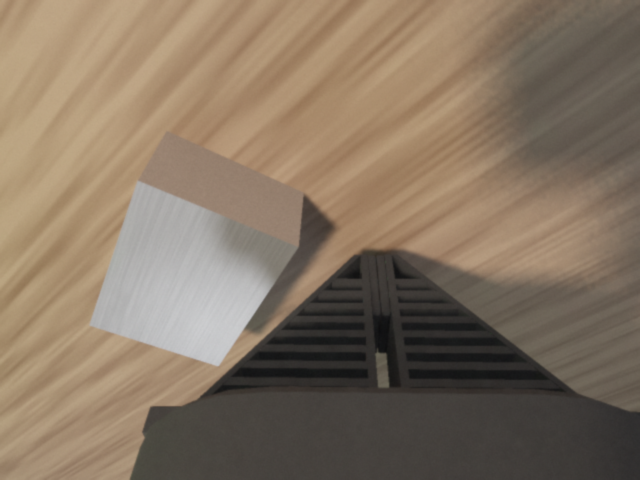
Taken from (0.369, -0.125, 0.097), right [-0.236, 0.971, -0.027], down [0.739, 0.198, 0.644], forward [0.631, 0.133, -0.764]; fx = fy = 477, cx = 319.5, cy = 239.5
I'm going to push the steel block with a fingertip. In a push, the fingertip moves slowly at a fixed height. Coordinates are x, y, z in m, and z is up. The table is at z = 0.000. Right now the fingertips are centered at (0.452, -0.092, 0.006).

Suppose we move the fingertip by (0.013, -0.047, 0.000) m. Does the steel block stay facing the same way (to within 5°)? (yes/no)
no
